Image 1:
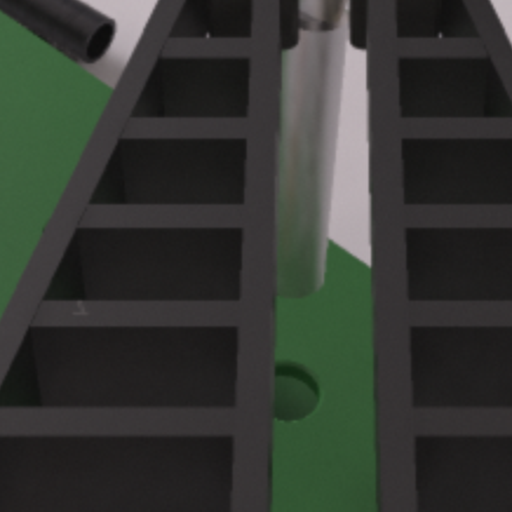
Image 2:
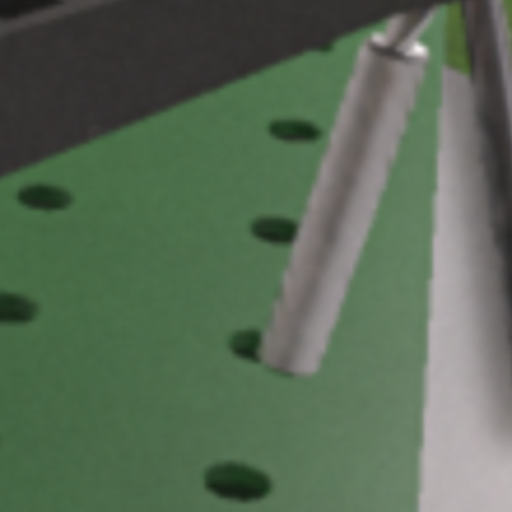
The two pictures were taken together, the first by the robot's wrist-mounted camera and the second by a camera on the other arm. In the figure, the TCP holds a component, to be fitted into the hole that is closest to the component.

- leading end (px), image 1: (290, 282)
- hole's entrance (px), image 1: (286, 390)
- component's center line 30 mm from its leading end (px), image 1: (313, 25)
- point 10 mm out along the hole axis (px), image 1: (296, 326)
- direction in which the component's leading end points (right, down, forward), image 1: [-0.08, 0.88, 0.46]
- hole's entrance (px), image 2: (237, 481)
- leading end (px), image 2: (285, 366)
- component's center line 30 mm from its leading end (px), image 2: (391, 65)
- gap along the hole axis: 12.3 mm
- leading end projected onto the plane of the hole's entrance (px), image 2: (261, 470)
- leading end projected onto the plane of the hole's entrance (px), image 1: (278, 361)
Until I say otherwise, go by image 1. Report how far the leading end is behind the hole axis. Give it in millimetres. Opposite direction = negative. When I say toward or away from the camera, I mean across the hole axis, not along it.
3.6
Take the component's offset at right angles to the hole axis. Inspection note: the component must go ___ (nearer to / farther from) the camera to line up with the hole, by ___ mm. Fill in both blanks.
Nearer to, 3.6 mm
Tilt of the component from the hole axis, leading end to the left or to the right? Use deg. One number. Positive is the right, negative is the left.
3
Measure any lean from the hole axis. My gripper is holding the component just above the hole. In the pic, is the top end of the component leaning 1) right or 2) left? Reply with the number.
2
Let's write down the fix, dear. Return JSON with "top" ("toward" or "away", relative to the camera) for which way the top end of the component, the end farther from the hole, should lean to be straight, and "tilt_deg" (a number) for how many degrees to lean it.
{"top": "toward", "tilt_deg": 10}
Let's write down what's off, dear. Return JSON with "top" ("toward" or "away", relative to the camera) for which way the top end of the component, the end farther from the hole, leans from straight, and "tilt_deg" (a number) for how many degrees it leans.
{"top": "away", "tilt_deg": 10}
